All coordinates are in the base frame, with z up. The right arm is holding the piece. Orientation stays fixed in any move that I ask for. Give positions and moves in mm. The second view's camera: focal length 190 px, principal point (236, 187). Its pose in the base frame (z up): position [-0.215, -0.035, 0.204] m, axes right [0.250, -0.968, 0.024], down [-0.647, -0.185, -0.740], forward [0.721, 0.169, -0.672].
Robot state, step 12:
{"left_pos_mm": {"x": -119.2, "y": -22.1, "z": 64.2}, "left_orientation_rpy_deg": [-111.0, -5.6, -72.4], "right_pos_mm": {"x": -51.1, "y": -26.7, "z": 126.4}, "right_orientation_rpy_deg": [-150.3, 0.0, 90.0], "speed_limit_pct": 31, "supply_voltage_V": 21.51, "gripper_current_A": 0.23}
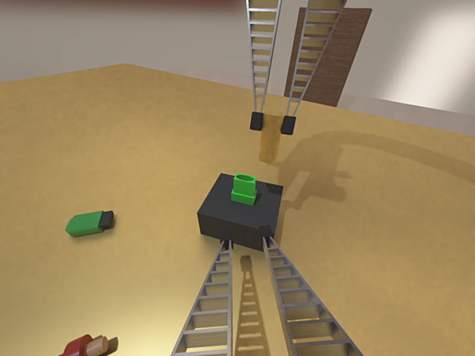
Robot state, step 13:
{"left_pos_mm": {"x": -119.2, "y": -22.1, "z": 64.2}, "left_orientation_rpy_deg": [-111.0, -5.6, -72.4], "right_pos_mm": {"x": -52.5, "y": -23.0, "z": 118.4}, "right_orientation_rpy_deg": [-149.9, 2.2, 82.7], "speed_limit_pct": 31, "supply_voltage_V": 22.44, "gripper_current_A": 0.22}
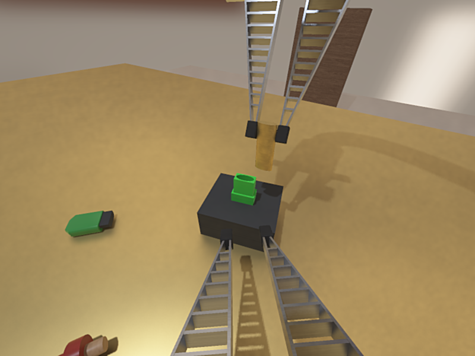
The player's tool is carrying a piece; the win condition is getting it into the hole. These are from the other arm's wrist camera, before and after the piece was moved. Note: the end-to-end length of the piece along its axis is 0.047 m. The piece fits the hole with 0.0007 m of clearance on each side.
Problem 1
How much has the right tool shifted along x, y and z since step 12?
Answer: {"x": -1.4, "y": 3.7, "z": -8.0}
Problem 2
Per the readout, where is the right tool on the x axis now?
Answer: -52.5 mm
